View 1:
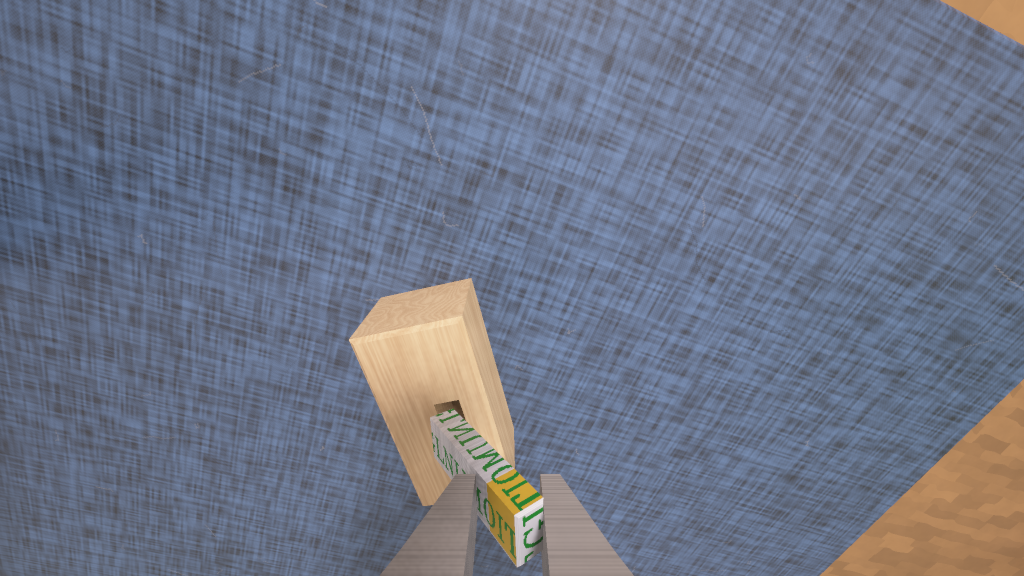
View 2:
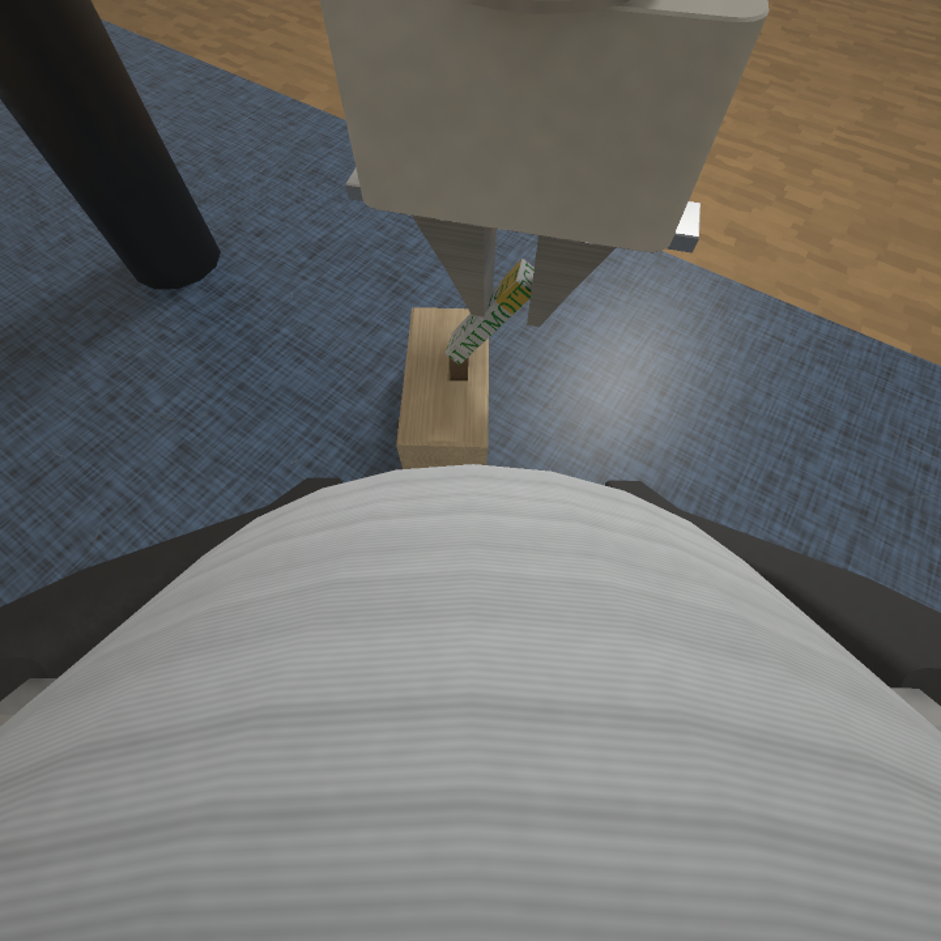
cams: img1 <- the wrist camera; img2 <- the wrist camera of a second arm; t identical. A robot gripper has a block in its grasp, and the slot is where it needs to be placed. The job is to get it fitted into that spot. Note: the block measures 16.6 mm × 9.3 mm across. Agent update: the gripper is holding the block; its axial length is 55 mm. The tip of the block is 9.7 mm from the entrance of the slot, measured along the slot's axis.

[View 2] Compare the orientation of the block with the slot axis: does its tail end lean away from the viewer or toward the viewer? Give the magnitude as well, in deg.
2 degrees toward
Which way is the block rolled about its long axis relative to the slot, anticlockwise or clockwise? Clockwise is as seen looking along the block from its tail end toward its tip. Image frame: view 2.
clockwise
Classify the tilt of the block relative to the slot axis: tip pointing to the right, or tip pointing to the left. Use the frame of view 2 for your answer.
left
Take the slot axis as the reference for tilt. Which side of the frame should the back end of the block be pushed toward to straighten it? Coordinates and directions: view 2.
Left
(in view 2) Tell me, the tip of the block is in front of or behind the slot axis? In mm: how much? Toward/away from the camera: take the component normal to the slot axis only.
3.4 mm behind
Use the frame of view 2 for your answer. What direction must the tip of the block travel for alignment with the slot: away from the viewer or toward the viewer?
toward
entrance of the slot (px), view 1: [452, 419]
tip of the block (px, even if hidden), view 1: [442, 431]
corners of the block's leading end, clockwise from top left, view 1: [431, 417], [450, 410], [453, 444], [435, 452]
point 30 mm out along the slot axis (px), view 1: [440, 483]
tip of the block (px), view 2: [455, 349]
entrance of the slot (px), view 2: [458, 367]
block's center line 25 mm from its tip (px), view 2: [485, 319]
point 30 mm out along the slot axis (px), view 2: [457, 324]
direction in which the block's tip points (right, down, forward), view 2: [-0.58, 0.37, 0.73]
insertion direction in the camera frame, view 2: [-0.01, 0.46, 0.89]
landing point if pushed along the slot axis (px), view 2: [455, 362]
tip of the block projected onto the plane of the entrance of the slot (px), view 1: [446, 413]
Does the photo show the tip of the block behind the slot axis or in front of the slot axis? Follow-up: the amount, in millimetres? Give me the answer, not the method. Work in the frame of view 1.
2.4 mm in front
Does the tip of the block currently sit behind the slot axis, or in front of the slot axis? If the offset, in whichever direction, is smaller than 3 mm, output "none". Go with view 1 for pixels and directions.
none
